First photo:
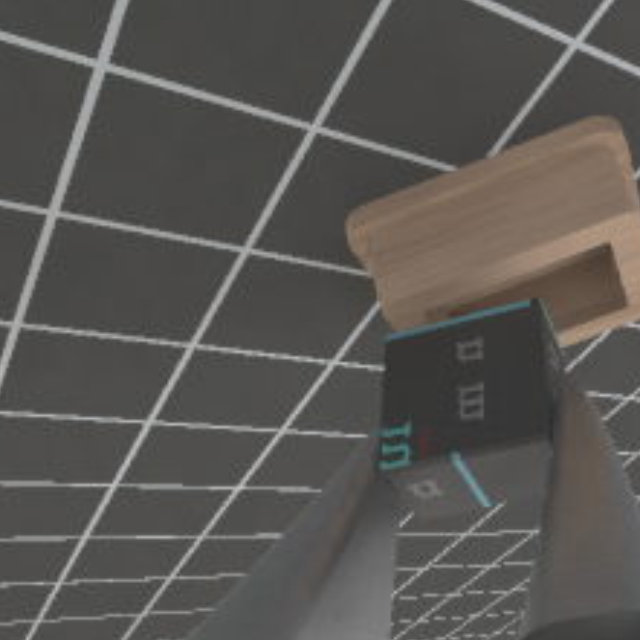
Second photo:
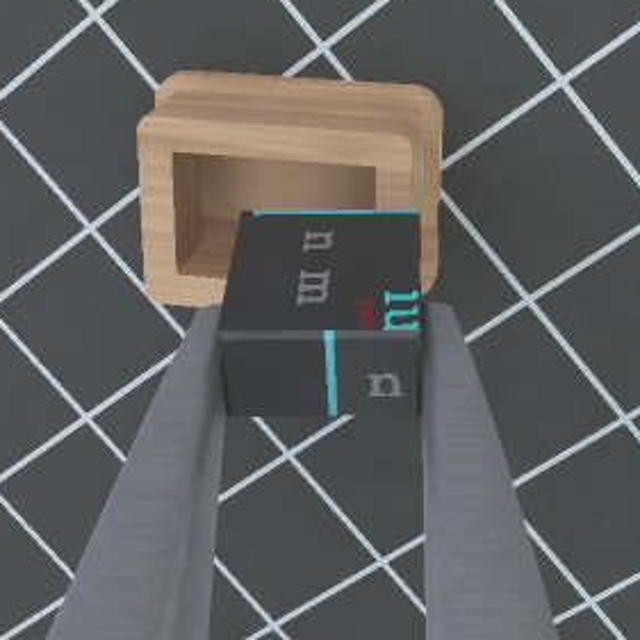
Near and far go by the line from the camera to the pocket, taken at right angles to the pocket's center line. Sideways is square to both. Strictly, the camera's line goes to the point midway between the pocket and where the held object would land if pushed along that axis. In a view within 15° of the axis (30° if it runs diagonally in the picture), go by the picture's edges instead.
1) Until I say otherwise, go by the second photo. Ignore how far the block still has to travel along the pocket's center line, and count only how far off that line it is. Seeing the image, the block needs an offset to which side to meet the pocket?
The left

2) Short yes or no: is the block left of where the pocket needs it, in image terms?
No

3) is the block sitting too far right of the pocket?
yes

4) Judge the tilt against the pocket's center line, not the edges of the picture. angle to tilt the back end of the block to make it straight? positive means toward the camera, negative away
+7°

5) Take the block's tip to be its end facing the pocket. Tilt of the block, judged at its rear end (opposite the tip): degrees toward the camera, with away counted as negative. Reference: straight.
-7°

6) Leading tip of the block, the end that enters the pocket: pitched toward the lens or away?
Toward the lens

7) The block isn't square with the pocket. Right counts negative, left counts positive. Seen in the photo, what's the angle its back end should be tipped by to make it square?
14°

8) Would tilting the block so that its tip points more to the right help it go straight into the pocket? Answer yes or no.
yes

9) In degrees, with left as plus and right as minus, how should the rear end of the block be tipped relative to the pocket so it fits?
+14°
